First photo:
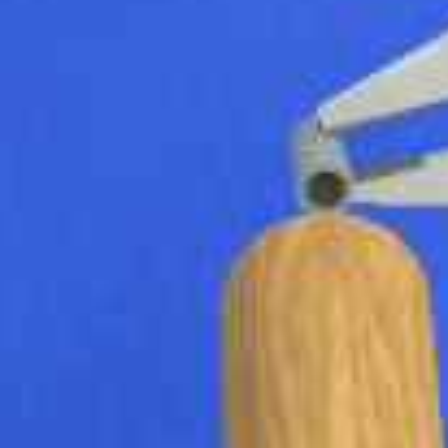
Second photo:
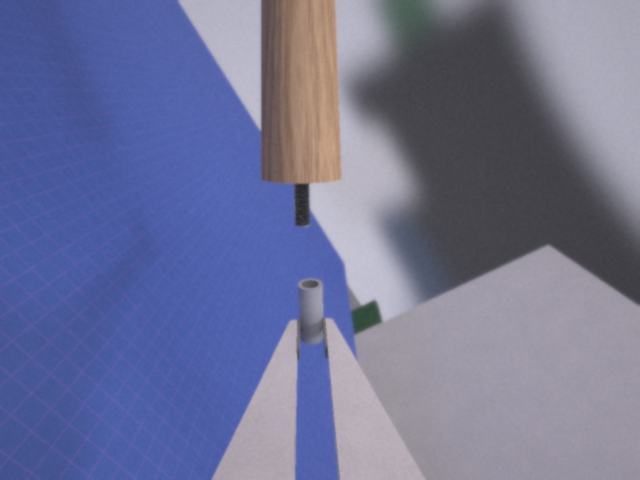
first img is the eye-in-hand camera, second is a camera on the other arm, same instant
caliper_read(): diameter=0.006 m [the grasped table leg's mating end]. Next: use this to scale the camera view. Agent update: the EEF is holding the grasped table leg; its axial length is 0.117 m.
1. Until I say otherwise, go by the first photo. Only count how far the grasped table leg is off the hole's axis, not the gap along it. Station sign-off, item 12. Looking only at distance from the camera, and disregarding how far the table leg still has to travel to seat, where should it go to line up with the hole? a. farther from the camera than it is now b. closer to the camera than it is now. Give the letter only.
b

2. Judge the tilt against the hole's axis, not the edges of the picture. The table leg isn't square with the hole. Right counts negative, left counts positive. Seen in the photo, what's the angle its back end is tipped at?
3°

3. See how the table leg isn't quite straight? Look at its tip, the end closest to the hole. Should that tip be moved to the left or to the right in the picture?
Left

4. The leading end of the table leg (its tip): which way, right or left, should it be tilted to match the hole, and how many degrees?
Left, 3°

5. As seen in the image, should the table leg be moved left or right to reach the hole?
Right
